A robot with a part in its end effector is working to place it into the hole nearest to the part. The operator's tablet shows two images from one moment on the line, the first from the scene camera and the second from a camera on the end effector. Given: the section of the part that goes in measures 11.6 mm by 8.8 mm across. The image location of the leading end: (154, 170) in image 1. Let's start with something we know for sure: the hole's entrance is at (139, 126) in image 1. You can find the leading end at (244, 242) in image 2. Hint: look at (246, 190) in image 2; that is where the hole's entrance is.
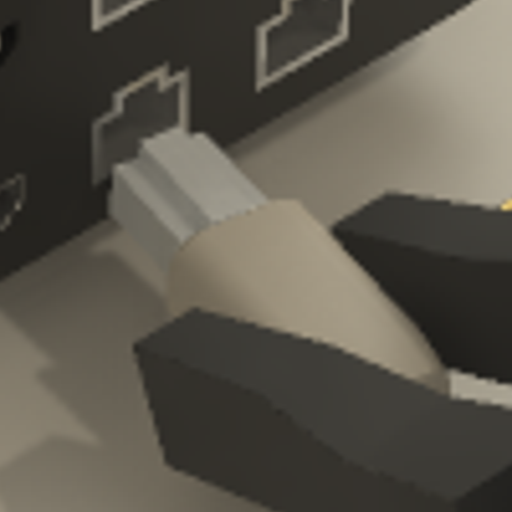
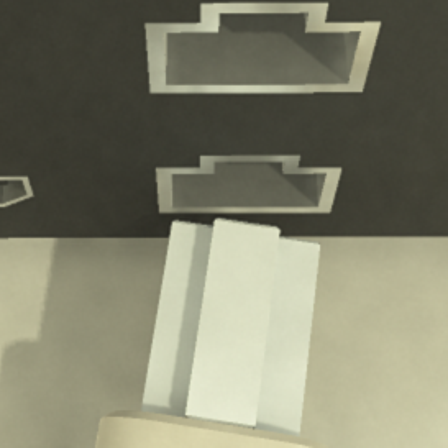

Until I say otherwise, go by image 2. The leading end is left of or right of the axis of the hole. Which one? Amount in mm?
0.3 mm left

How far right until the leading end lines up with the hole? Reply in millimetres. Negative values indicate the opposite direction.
0.3

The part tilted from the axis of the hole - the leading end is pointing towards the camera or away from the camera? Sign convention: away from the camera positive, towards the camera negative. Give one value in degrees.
-3

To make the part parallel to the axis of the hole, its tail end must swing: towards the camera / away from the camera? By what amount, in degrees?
3° towards

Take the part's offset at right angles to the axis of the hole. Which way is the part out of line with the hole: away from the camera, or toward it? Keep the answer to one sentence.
It is out of line away from the camera.

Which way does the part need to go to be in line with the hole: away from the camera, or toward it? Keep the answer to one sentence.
It needs to go toward the camera.

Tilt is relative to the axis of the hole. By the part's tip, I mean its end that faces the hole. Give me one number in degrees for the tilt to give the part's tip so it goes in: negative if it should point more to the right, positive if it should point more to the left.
+9°
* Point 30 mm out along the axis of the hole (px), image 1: (331, 264)
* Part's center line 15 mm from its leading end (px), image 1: (231, 254)
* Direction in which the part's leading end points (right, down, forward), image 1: [-0.54, -0.66, 0.52]
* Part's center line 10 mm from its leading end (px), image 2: (227, 367)
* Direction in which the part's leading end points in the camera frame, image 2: [0.15, -0.89, 0.42]
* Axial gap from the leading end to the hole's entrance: 2.6 mm
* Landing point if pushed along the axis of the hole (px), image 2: (243, 211)
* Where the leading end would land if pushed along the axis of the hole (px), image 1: (138, 158)

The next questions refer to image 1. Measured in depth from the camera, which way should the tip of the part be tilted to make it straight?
Toward the camera

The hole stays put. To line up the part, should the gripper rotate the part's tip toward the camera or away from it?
Rotate the tip 3° toward the camera.

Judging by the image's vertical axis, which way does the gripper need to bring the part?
Up

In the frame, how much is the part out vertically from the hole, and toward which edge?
2.8 mm, toward the bottom edge
